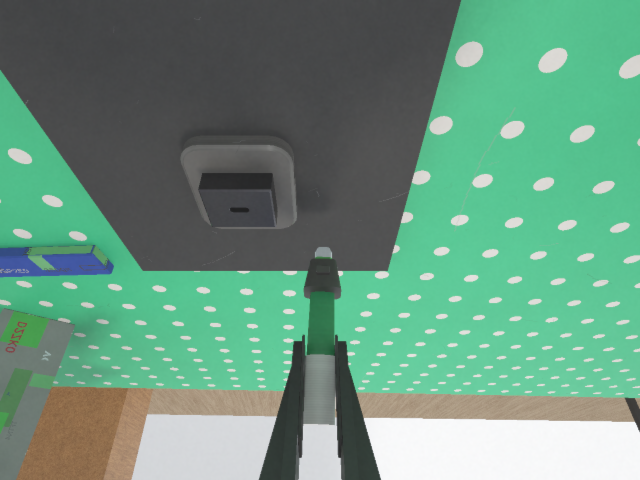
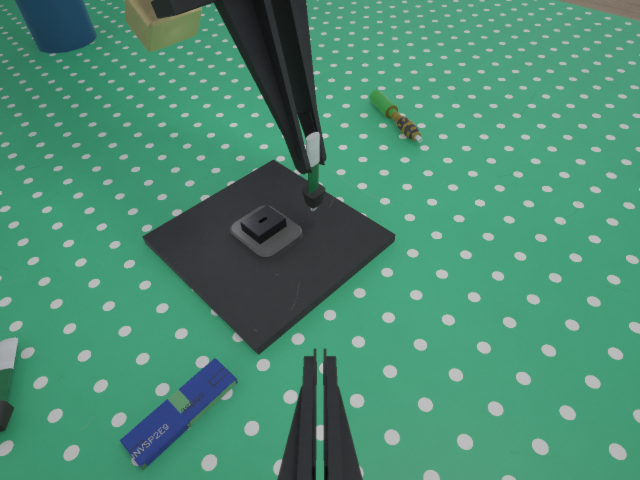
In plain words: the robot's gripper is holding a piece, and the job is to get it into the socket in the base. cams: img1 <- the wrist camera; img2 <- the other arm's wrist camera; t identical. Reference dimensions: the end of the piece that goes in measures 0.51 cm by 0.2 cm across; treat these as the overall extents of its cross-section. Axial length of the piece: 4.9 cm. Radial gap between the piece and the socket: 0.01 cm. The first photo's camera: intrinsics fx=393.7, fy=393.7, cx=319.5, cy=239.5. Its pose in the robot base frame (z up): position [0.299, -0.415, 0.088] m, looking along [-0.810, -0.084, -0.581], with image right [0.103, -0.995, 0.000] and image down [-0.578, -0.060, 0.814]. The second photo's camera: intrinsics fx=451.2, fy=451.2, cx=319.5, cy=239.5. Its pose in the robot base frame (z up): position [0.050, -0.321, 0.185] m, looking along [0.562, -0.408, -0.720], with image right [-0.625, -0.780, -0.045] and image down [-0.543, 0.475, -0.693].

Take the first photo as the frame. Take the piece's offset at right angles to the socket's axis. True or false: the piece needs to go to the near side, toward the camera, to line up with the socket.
True
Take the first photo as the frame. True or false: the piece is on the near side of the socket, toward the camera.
False
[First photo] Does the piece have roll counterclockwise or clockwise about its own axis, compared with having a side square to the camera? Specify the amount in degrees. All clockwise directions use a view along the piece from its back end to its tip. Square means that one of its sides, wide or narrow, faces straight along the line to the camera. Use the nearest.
counterclockwise, 0.4°
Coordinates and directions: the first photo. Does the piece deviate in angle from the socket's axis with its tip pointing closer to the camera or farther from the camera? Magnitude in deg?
closer, 5.2°
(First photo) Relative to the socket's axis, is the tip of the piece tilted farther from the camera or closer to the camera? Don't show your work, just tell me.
closer
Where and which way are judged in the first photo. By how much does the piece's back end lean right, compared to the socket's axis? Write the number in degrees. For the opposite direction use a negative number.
-1.1
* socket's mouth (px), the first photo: [239, 210]
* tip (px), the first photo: [323, 248]
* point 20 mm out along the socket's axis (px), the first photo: [229, 272]
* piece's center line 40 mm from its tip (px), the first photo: [319, 384]
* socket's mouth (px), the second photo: [262, 219]
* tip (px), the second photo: [314, 209]
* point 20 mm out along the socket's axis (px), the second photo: [257, 191]
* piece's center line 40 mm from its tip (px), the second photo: [312, 151]
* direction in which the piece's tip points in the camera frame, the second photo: [0.00, 0.63, 0.78]
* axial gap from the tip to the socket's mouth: 1.8 mm
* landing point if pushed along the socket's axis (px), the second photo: [314, 211]
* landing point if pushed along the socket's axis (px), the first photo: [323, 243]
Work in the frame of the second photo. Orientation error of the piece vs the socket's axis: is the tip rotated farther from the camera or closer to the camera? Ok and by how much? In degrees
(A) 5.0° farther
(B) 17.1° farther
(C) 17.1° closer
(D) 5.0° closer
A
